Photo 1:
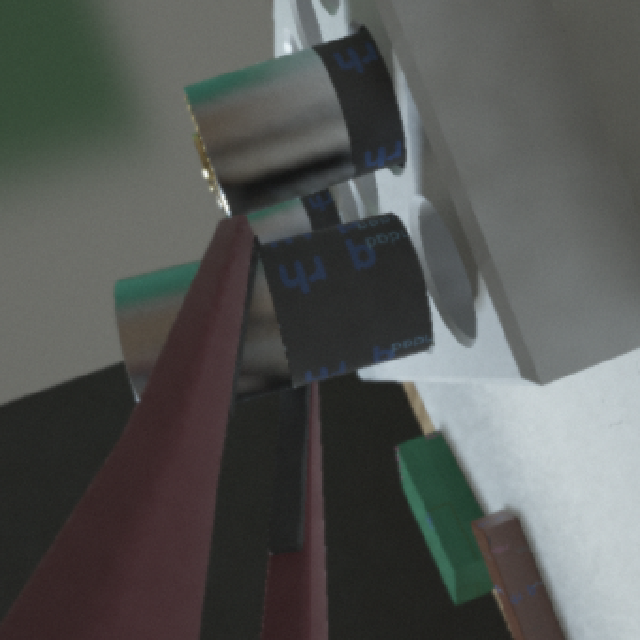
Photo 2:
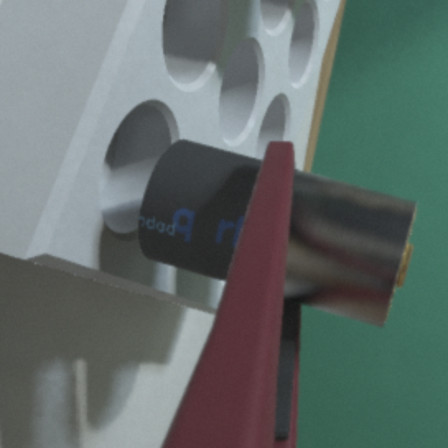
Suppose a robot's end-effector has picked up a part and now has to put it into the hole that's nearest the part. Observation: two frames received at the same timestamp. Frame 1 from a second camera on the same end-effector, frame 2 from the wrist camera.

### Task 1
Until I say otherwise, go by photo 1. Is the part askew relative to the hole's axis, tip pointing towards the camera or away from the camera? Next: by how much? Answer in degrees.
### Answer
0°

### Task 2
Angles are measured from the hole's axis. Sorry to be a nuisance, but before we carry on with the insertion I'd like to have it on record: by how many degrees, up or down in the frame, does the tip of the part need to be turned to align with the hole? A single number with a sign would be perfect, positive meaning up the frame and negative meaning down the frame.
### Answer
+5°

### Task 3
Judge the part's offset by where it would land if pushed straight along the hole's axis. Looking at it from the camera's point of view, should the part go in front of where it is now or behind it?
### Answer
behind

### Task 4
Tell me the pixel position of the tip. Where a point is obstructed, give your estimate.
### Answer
[409, 281]

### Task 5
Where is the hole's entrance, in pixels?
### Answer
[440, 271]

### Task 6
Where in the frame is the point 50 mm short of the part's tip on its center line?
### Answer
[135, 352]

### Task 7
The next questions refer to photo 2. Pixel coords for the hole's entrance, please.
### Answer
[143, 171]

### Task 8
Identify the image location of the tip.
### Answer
[168, 199]

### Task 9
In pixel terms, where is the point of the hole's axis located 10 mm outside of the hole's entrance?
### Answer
[186, 181]

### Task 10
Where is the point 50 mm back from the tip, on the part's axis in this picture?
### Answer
[401, 264]

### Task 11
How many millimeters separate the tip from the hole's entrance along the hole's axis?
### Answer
7.4 mm

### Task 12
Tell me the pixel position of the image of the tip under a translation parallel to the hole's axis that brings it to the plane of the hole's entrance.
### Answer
[136, 191]

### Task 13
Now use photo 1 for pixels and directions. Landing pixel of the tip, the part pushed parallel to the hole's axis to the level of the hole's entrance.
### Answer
[446, 267]
